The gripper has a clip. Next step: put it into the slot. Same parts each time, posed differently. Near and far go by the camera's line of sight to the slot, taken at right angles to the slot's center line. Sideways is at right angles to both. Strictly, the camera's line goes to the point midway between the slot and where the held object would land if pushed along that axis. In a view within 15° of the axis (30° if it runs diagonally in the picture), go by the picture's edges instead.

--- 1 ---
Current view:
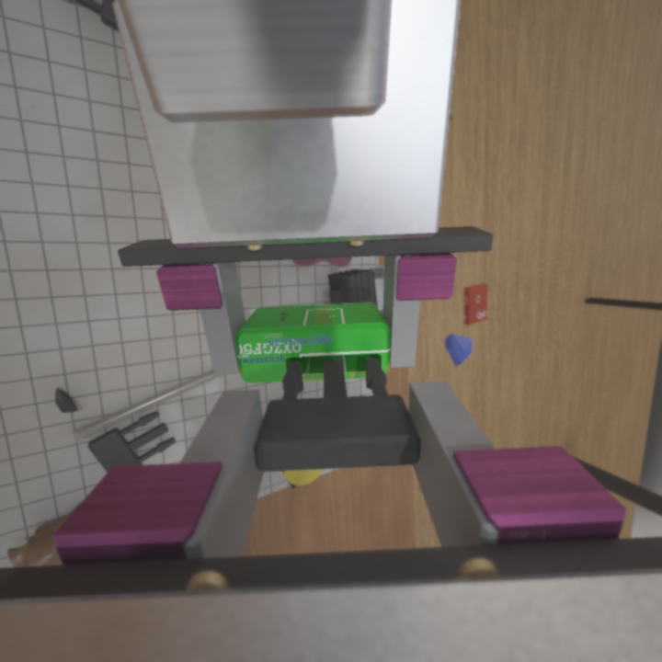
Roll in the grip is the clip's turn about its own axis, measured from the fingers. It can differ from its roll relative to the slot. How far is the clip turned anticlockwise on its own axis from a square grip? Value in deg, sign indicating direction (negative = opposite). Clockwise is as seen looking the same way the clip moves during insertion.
0
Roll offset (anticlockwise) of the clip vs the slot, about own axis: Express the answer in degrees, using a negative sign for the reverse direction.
0
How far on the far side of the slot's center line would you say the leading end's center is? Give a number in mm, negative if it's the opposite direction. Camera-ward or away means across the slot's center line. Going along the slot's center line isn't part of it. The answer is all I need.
0
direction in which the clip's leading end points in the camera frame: [-0.02, -0.30, 0.95]
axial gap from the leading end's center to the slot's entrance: 2 mm

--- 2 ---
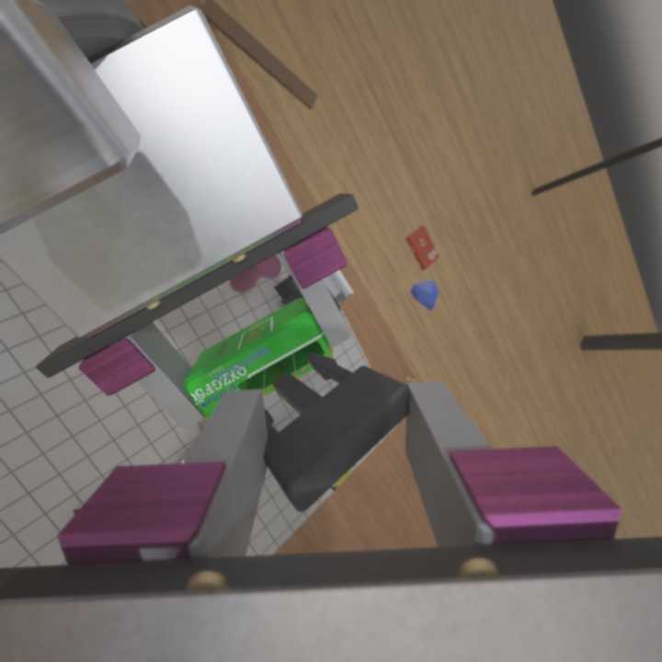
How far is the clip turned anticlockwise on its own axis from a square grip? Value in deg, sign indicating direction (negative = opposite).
26
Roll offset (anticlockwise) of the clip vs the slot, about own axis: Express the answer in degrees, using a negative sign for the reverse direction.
-1
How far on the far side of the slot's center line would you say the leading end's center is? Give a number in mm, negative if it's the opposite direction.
0
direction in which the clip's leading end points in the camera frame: [-0.50, -0.15, 0.85]
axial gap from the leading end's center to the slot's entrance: 13 mm

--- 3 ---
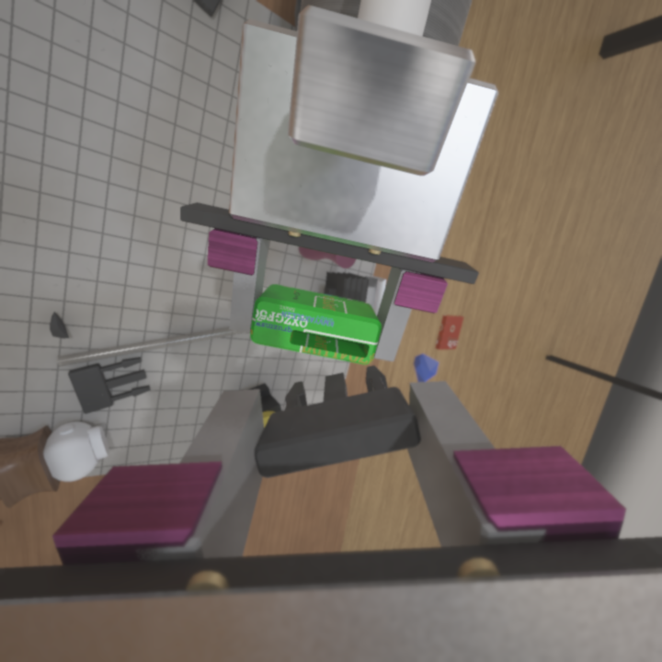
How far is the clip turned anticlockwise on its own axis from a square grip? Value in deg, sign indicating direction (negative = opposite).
10
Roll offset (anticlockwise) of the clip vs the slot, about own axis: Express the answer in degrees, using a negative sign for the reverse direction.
25
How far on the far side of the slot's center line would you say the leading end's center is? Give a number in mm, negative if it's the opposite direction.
4
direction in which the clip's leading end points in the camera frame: [0.00, -0.15, 0.99]
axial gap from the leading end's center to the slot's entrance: 30 mm

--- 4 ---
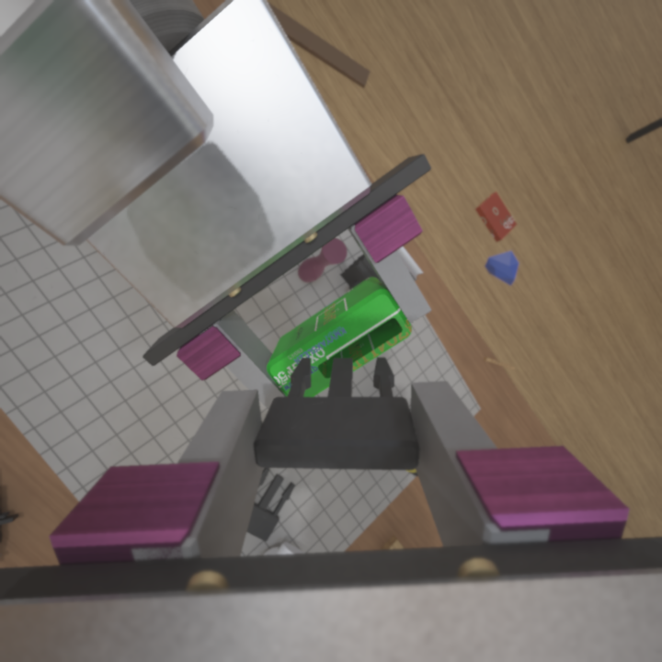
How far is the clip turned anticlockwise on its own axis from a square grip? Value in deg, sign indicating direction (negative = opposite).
0
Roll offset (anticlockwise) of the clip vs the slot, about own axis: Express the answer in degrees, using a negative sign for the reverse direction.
-32
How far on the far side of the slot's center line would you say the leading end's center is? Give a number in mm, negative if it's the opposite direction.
2
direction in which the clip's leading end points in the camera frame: [0.07, -0.32, 0.94]
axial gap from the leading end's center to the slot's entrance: 7 mm

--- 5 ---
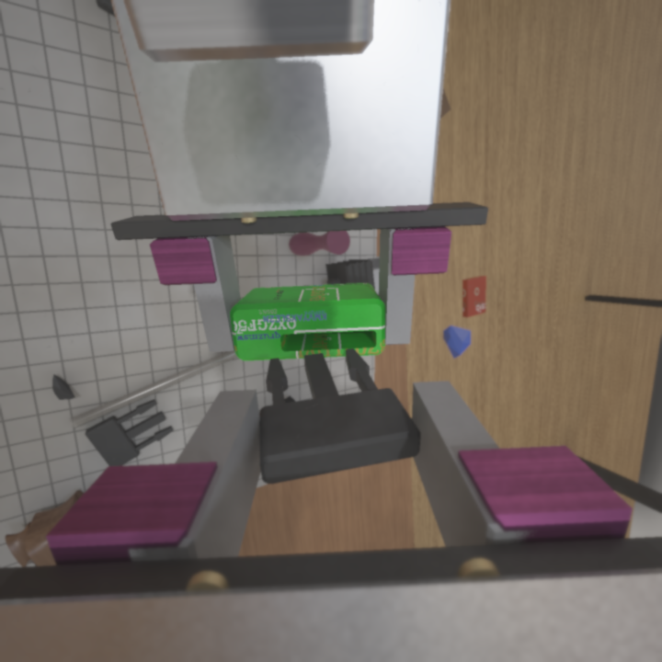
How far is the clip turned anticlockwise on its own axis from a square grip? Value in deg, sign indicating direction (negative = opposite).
0
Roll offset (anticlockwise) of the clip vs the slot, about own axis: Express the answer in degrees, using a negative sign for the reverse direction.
0
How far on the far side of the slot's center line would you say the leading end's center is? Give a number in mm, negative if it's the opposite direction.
6
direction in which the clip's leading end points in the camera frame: [-0.21, -0.37, 0.90]
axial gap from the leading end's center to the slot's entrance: 6 mm

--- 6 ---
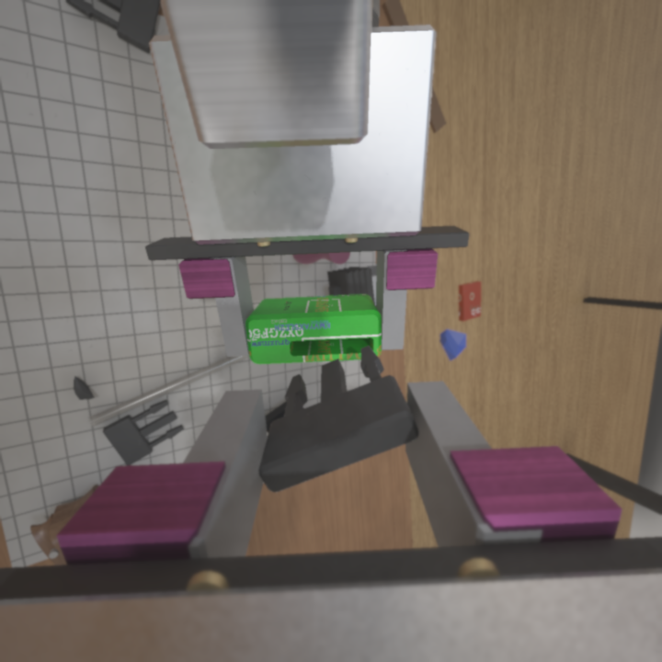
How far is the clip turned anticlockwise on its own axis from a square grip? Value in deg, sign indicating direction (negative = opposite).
21
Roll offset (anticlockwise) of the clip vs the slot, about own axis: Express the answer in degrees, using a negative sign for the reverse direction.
21
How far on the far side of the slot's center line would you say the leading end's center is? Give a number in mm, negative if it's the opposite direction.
0
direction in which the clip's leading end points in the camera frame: [-0.03, -0.29, 0.96]
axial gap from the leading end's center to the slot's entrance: 21 mm

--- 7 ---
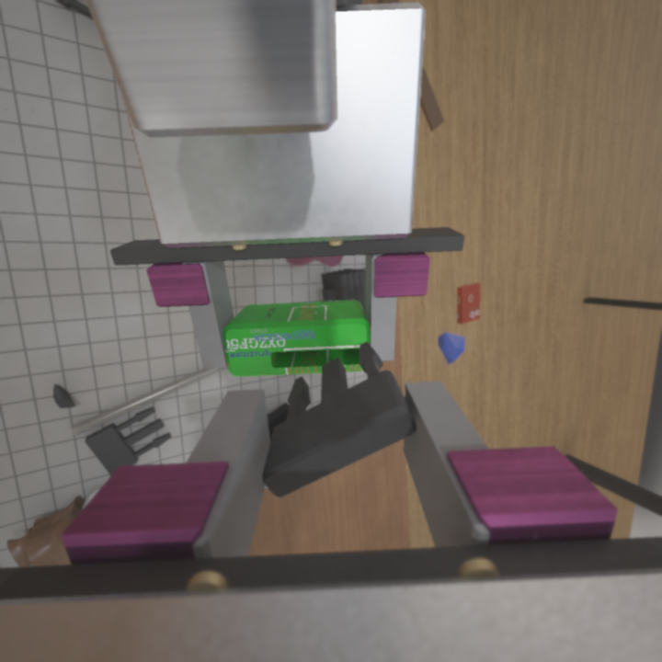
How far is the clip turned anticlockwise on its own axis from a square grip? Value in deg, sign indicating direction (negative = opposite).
27
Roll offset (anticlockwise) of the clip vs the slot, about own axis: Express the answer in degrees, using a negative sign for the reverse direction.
27
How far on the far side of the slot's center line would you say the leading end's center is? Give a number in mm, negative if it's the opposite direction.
-1
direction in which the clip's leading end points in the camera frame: [-0.02, -0.30, 0.95]
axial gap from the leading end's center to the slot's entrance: 9 mm

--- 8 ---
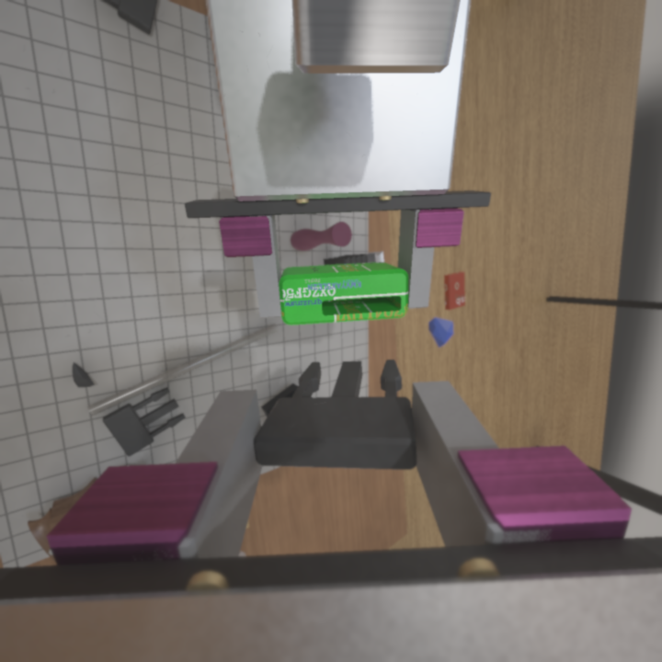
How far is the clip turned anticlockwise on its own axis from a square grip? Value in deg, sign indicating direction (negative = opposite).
3
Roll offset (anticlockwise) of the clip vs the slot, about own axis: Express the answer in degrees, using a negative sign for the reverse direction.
3
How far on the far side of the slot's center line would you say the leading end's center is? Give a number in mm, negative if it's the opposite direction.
10
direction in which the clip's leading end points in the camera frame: [0.16, -0.29, 0.94]
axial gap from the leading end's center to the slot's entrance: 32 mm
